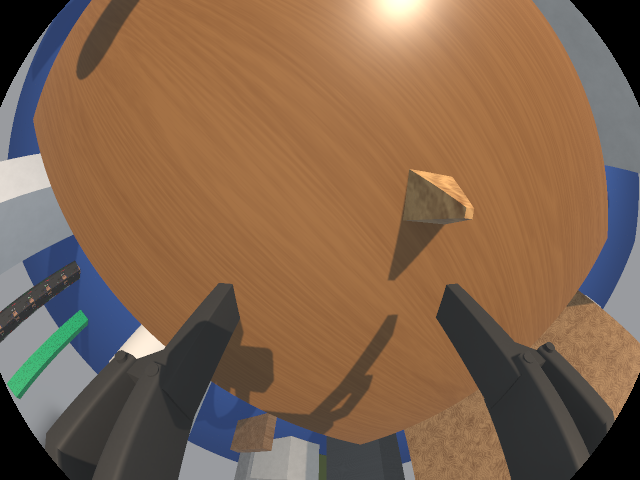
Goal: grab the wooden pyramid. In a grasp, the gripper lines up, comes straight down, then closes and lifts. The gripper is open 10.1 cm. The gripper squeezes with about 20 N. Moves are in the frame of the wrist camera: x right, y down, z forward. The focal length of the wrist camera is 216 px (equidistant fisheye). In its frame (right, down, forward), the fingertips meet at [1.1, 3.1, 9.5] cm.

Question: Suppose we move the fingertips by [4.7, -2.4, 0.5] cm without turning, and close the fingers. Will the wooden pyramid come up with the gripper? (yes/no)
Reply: no

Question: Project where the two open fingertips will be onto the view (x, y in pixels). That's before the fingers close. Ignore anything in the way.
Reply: [335, 251] and [498, 251]

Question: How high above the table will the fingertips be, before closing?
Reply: 2.0 cm
